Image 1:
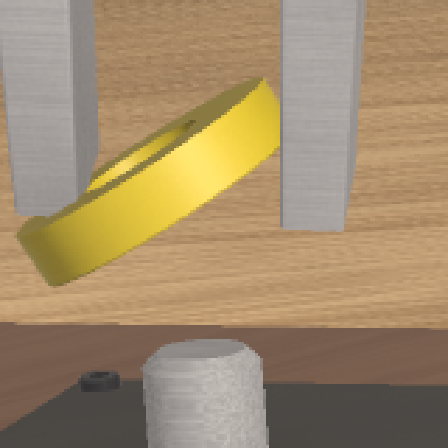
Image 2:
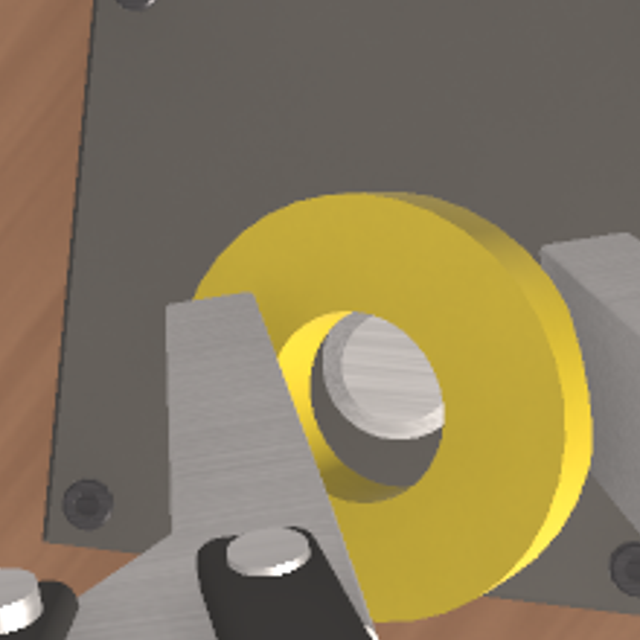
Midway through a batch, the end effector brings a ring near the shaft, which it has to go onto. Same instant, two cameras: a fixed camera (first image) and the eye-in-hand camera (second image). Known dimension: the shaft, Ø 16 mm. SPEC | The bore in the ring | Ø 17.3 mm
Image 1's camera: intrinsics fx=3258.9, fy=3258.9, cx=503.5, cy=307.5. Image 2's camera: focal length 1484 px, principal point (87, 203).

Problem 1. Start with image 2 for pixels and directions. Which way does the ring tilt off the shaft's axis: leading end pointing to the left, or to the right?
right

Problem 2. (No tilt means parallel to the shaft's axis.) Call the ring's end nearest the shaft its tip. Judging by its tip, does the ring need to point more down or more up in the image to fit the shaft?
down

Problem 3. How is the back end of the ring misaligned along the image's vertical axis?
Tilted down

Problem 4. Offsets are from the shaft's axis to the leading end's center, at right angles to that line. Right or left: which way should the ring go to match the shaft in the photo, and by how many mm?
Right, 1.7 mm

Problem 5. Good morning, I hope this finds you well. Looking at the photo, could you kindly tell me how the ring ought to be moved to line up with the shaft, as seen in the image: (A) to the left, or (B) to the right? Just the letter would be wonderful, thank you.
B

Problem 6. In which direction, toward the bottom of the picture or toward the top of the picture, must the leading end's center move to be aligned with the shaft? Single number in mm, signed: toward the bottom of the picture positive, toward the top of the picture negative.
-1.9

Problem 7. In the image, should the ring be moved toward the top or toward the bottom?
Top
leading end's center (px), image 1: (172, 206)
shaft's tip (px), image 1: (200, 349)
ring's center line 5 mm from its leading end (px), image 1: (151, 174)
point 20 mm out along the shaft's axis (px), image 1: (188, 202)
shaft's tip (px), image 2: (398, 366)
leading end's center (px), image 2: (391, 395)
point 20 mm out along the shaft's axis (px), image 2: (409, 375)
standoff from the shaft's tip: 19.9 mm
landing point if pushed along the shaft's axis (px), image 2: (382, 383)
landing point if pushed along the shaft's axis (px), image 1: (184, 352)

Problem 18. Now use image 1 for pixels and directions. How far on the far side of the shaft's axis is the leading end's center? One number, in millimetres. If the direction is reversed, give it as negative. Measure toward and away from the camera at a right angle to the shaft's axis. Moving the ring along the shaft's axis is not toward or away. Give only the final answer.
-1.3

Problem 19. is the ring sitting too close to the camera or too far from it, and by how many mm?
too close to the camera, 1.3 mm

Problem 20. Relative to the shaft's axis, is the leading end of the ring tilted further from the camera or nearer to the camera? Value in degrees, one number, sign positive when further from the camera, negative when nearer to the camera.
-4

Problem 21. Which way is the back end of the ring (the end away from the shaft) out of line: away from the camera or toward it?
Away from the camera
